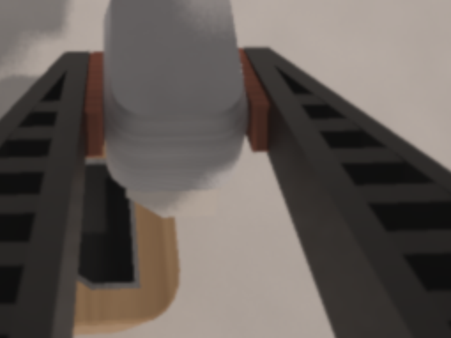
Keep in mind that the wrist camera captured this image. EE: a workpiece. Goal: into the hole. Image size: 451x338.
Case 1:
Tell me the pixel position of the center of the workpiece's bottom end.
(166, 150)

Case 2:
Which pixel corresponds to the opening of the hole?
(97, 220)

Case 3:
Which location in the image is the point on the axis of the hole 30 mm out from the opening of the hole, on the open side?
(138, 182)

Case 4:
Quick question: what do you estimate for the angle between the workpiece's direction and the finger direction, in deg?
55.3

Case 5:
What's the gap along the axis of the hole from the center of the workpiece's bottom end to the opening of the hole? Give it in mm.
37.5 mm

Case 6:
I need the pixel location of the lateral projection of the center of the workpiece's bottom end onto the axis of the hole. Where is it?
(151, 169)

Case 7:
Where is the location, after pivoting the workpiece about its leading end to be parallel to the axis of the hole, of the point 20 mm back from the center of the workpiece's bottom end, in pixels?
(209, 108)

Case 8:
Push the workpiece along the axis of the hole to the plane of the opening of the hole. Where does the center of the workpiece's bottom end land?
(110, 204)

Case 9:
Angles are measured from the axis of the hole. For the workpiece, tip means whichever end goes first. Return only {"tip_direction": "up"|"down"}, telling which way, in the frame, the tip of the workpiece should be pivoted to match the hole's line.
{"tip_direction": "up"}

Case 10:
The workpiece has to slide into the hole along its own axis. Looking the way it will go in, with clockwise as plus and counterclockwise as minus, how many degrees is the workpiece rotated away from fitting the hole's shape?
+3.8°

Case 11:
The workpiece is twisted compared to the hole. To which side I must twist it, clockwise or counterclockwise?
Counterclockwise

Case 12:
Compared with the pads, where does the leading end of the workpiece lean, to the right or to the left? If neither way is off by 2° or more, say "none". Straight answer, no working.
none

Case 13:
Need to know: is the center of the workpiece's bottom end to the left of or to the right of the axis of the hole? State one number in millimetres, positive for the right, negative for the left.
2.7

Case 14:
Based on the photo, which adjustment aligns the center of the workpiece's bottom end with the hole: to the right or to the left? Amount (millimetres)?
2.7 mm left

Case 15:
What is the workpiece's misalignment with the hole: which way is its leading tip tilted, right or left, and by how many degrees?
Right, 15.9 degrees

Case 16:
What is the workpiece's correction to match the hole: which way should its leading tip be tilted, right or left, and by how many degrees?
Left, 15.9 degrees

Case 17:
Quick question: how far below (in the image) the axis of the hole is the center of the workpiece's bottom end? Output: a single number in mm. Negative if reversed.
-3.4

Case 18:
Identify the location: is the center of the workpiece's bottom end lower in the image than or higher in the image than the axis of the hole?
Higher

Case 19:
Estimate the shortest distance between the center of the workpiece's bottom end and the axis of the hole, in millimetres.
4.3
